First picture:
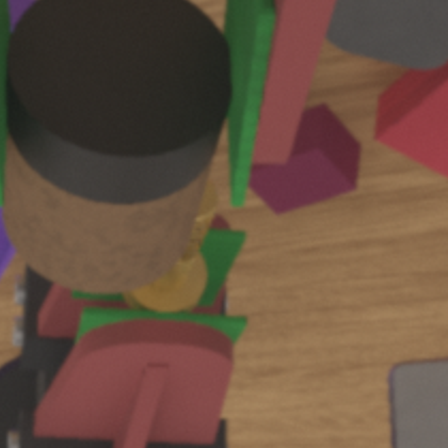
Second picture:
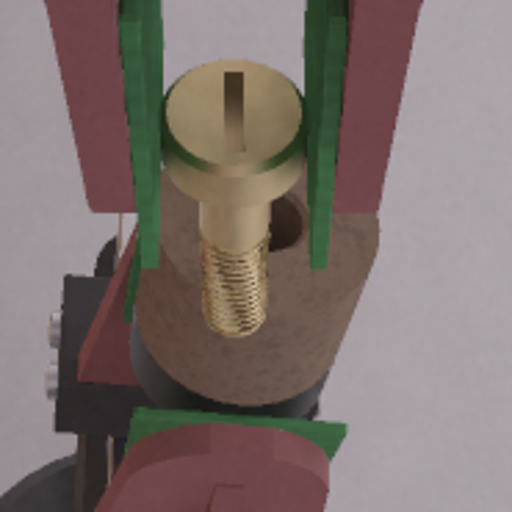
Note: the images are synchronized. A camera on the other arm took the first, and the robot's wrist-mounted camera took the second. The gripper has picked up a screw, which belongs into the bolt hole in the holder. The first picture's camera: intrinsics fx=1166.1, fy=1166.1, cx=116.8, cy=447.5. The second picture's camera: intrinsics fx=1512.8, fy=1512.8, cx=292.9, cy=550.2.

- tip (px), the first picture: (194, 196)
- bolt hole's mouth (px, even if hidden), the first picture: (98, 210)
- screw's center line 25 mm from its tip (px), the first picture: (162, 280)
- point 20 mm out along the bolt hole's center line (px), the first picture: (83, 300)
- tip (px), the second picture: (234, 311)
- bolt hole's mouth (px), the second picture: (267, 217)
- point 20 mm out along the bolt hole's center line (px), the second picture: (309, 71)
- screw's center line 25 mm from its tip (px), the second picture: (234, 126)
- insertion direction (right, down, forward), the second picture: [-0.19, 0.41, 0.89]
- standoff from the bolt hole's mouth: 1 mm
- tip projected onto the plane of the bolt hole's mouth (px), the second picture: (233, 314)
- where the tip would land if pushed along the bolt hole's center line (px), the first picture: (195, 193)
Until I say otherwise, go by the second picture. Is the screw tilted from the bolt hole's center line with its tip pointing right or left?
right
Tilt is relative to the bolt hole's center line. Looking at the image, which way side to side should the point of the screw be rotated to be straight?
Left
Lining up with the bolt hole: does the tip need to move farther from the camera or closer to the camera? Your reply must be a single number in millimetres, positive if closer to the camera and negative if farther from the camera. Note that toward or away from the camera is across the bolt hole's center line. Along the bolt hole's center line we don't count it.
-12
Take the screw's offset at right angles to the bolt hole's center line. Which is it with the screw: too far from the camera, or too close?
Too close to the camera, 12 mm.
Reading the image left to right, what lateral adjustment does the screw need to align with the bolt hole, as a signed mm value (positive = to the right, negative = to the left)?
+1 mm
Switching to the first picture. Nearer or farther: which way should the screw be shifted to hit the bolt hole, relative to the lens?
Nearer
